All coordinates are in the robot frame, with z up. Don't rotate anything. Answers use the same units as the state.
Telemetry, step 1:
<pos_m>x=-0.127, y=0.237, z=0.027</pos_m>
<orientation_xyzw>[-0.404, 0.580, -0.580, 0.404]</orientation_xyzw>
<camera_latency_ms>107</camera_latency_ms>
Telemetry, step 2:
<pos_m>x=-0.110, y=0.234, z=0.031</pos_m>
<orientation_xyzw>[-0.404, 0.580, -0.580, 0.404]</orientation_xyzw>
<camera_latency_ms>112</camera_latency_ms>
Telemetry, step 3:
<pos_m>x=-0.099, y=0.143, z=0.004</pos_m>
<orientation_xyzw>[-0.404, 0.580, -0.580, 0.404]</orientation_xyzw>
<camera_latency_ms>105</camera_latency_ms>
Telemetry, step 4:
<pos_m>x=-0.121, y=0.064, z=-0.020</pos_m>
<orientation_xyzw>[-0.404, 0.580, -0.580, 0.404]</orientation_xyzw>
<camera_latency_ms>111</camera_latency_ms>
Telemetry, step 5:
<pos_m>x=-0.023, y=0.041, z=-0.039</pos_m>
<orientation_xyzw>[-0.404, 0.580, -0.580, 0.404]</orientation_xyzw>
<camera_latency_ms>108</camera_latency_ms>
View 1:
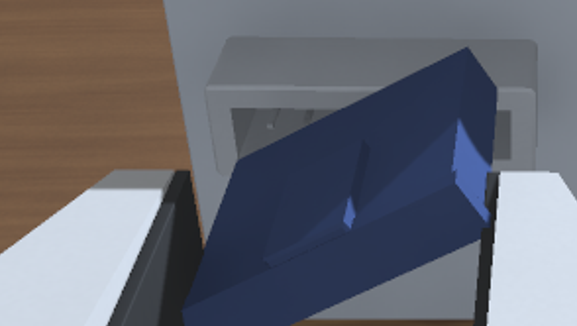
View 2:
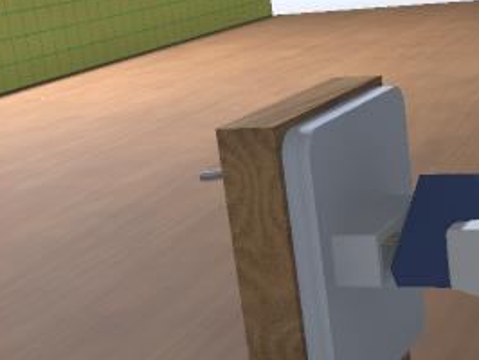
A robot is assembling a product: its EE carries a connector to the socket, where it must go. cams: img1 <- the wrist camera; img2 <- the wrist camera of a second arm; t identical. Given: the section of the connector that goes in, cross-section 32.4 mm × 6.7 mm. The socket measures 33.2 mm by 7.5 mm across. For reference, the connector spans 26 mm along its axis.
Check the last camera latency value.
108 ms

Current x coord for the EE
-0.023 m

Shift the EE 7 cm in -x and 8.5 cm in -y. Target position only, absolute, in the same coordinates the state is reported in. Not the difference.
x=-0.093, y=-0.044, z=-0.039
